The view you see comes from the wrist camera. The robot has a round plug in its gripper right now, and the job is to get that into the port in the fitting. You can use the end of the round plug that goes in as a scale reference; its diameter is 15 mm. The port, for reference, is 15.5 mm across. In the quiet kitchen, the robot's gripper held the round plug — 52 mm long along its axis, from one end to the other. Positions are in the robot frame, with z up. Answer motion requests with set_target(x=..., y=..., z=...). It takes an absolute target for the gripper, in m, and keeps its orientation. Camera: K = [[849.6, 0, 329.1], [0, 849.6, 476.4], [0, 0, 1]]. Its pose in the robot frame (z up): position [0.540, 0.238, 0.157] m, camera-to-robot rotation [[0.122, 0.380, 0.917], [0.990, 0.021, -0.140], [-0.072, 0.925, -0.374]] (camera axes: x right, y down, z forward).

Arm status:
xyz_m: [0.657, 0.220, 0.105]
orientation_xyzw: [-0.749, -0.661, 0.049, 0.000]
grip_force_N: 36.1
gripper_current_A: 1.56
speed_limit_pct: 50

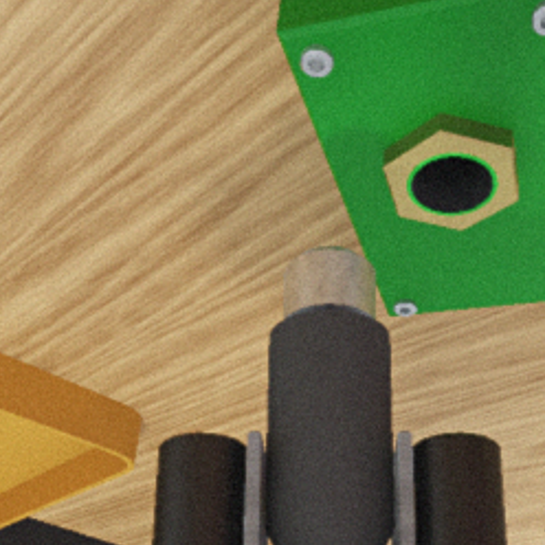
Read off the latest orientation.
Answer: [-0.749, -0.661, 0.049, 0.000]
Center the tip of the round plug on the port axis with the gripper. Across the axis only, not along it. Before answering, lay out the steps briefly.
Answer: Now at [0.657, 0.220, 0.105]
Move by [0.014, 0.020, 0.000]
x: 0.657 + 0.014 = 0.671
y: 0.220 + 0.020 = 0.240
z: 0.105 + 0.000 = 0.105
Answer: set_target(x=0.671, y=0.240, z=0.105)
